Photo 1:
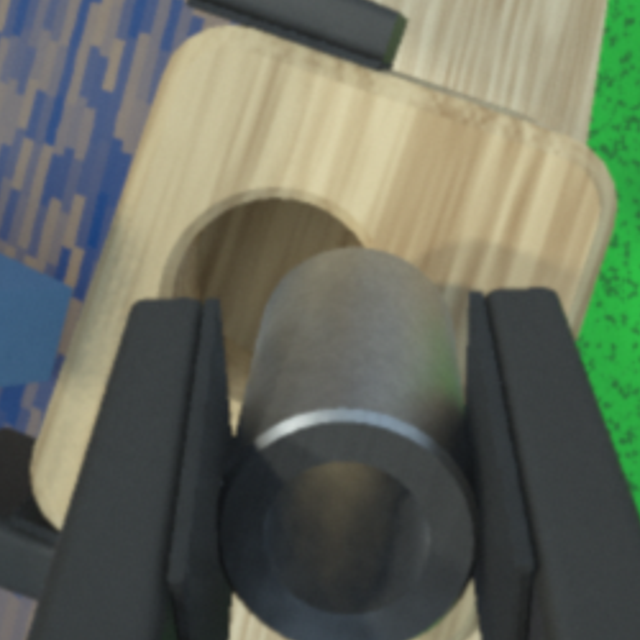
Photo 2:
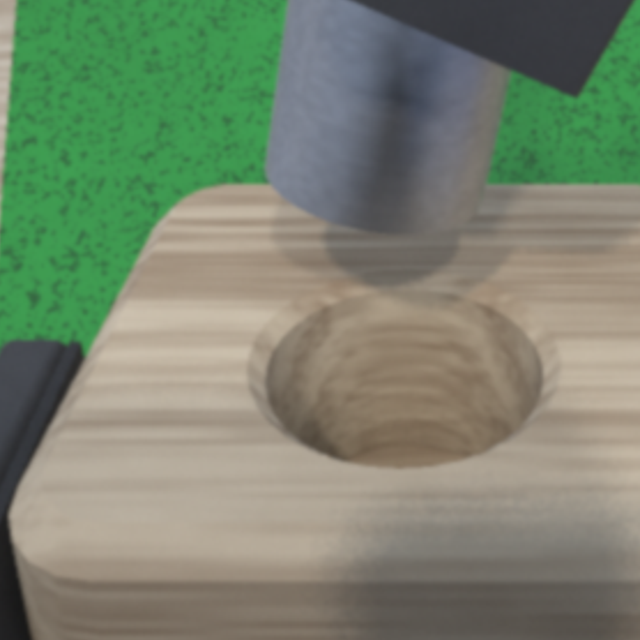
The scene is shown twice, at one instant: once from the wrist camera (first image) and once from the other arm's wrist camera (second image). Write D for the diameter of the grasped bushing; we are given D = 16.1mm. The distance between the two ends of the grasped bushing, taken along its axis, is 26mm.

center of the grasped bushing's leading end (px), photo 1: [357, 339]
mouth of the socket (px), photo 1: [275, 306]
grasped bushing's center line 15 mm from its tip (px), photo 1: [351, 440]
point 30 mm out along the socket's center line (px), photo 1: [243, 424]
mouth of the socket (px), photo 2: [404, 354]
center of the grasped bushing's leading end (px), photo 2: [375, 178]
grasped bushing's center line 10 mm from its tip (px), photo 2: [398, 50]
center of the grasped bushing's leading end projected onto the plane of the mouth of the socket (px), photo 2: [377, 296]
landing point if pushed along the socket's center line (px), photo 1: [356, 308]

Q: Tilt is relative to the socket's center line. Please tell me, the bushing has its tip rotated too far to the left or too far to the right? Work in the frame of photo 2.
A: Too far to the left.

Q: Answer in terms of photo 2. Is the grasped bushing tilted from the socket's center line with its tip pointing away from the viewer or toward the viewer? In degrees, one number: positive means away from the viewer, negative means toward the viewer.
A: -1

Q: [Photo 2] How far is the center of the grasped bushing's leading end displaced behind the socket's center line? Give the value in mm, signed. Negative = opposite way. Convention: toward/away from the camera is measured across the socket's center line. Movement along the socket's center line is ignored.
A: 7.3

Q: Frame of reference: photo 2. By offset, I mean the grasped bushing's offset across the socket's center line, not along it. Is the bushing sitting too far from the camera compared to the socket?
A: Yes

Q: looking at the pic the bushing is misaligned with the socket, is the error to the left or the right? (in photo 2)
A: to the left

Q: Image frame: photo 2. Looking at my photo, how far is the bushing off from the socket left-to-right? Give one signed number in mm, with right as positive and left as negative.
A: -1.9 mm

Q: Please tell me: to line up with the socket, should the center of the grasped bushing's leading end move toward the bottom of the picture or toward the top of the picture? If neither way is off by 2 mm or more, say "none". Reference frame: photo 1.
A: none
